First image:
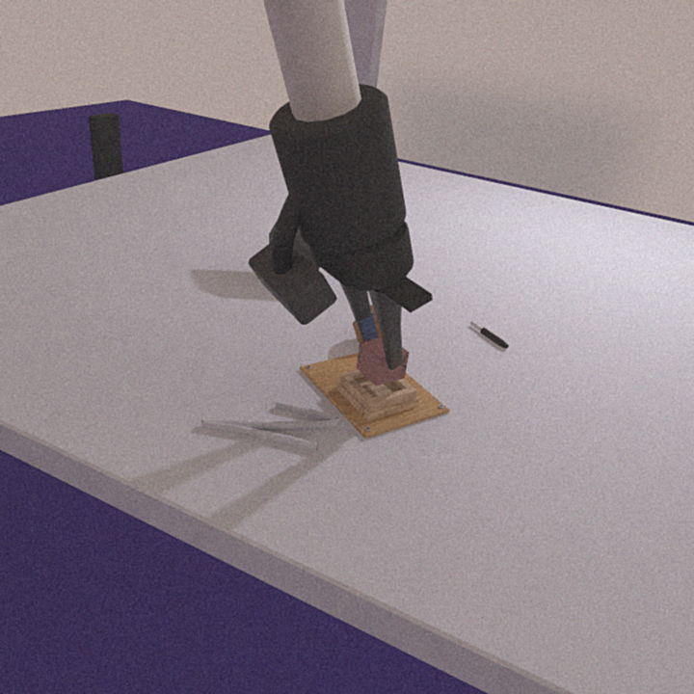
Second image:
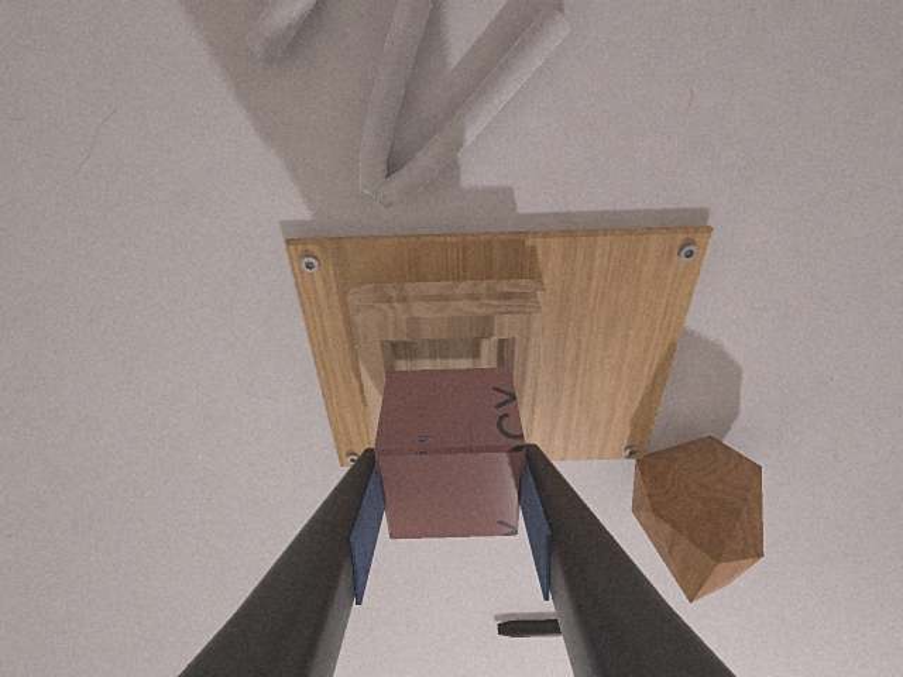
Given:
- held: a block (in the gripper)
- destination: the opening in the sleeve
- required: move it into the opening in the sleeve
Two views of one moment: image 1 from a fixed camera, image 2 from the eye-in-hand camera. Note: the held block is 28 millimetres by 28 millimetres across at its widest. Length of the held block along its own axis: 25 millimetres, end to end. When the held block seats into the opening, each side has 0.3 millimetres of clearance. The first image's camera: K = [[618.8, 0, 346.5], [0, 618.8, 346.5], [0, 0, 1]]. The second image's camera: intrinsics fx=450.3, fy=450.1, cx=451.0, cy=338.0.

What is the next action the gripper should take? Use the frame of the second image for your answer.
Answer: It's lined up and straight, so slide it straight in.

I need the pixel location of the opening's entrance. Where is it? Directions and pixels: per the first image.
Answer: (378, 382)

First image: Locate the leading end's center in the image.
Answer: (380, 373)

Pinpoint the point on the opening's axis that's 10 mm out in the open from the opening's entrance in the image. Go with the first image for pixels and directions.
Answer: (380, 371)

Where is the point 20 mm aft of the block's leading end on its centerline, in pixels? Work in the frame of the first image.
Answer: (383, 352)

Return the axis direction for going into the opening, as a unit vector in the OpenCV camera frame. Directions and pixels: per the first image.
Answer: [-0.10, 0.86, 0.50]

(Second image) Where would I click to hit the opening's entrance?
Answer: (450, 390)

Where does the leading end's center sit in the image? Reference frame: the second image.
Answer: (450, 411)

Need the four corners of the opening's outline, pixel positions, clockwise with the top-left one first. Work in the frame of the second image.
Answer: (389, 346), (507, 343), (503, 428), (400, 430)

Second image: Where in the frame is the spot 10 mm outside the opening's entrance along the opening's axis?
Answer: (450, 417)

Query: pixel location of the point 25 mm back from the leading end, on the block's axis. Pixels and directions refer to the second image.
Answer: (451, 498)

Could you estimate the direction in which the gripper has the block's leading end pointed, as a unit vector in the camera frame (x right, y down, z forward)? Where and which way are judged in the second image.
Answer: [-0.01, -0.56, 0.83]

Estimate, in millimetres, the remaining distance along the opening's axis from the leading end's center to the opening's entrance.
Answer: 8.0 mm

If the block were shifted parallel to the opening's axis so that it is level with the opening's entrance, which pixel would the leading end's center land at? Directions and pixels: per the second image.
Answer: (450, 390)

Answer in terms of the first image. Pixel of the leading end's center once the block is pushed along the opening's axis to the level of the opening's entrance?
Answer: (378, 382)
